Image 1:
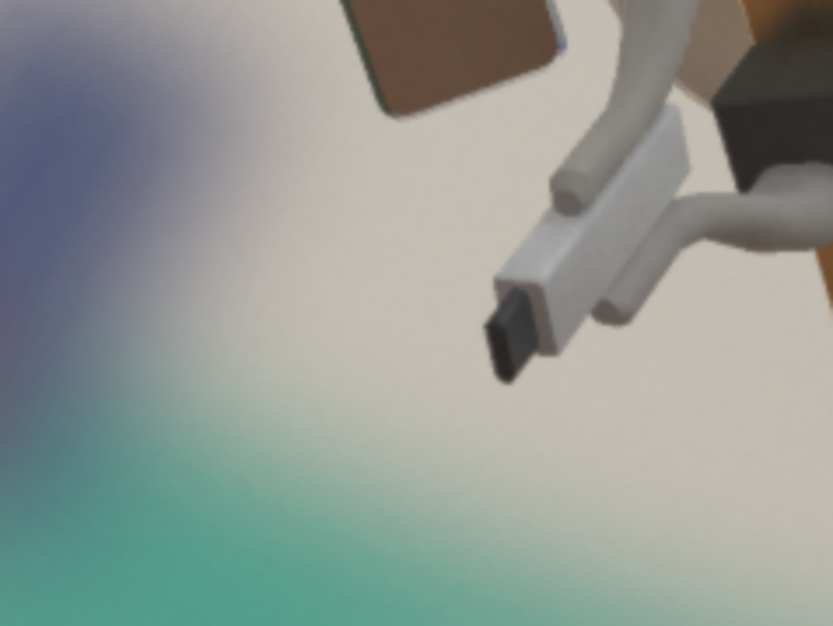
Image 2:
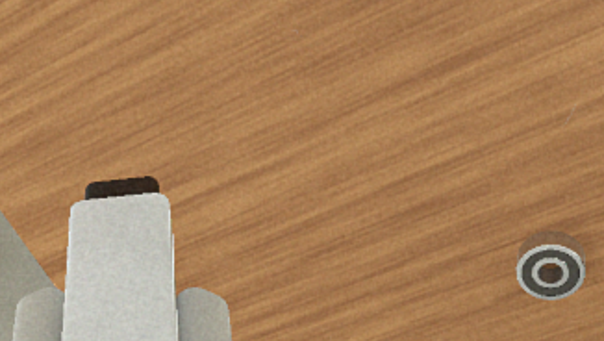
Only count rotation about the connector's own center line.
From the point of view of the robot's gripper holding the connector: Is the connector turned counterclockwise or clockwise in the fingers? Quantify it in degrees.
7° counterclockwise
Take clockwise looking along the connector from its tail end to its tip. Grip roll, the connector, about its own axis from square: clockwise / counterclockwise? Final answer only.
counterclockwise
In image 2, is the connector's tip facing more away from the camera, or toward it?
away
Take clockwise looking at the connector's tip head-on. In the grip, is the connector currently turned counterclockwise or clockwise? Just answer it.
clockwise
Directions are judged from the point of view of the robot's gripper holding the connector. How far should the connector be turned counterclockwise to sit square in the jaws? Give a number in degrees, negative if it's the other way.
-7
